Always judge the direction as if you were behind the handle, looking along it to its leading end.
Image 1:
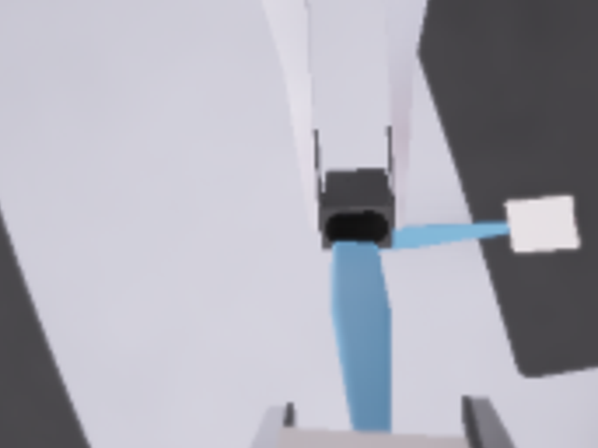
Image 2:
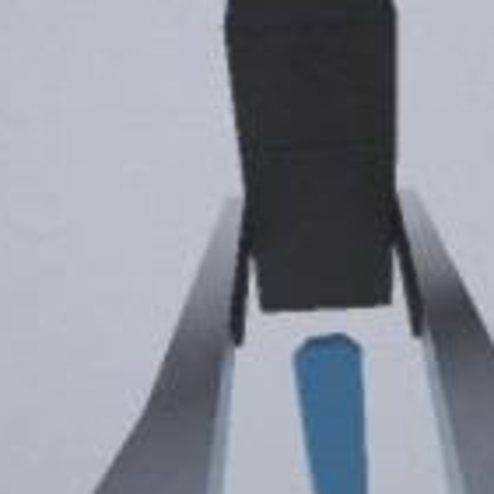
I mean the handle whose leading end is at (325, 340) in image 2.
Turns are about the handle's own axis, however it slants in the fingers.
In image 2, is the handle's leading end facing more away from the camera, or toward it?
toward
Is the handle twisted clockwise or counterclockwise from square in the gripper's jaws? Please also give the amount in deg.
clockwise, 7°
